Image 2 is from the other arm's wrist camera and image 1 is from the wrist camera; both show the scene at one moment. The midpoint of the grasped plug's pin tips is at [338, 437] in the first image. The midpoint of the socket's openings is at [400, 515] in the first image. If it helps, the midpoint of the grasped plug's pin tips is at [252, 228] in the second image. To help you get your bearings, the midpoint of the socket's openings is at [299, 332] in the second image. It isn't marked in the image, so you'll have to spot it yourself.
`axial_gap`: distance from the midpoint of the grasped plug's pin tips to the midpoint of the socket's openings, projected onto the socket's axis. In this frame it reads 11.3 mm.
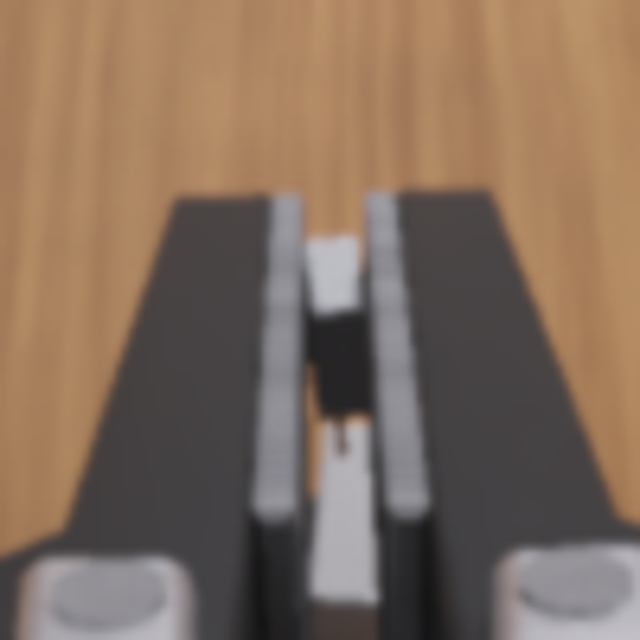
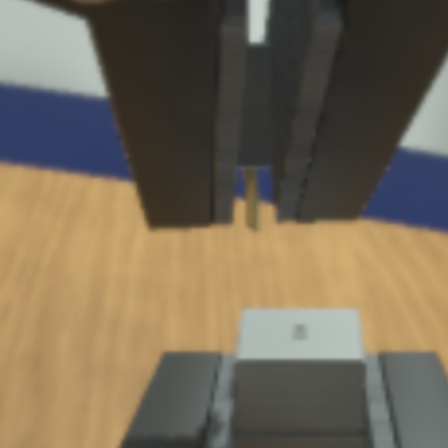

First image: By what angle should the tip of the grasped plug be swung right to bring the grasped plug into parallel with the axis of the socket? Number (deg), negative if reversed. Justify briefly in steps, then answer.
Tip at [338, 437]
10 mm back along its center line: [336, 356]
If it were straight, that would be at [339, 364]
The difference has a component of 3.0 px left
At about 14.97 px/mm, that's 3.0 / 14.97 = 0.2 mm
Its tail end leans asin(0.2 / 10) = 1° that way, so its tip points right
So: -1
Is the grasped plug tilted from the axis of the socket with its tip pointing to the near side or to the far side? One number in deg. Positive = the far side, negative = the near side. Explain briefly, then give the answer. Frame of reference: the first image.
If it were straight, the grasped plug would be seen about 29° from end-on
It's seen about 33° from end-on
Its tail end leans 33 - 29 = 4° to the far side, so its tip points to the near side
So: -4
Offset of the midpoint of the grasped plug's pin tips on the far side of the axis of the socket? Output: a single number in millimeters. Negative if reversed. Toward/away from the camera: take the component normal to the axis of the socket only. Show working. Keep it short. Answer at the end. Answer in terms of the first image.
The first image: tip at [338, 437], socket at [400, 515]
The second image: tip at [252, 228], socket at [299, 332]
Let g be the gap along the axis, d the offset away from the first image's camera, and s the offset to the right in the first image
s ≈ -4.8 mm
In the first image it looks 5.2 mm out along the axis: 0.45 g + 0.89 d + 0.03 s = 5.2
In the second image it looks 10.6 mm out along the axis: 0.93 g + 0.35 d + 0.01 s = 10.6
Solving: g = 11.3 mm, d = 0.3 mm
So: +0.3
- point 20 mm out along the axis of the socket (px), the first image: [410, 380]
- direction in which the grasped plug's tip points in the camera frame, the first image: [-0.01, 0.64, 0.76]
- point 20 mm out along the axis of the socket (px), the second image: [299, 145]
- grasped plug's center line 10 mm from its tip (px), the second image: [249, 131]
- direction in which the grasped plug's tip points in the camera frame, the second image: [0.02, 0.95, 0.31]
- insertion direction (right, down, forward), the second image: [0.00, 0.93, 0.37]
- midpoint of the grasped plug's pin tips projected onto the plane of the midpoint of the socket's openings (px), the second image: [254, 331]
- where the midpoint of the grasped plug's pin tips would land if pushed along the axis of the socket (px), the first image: [338, 509]
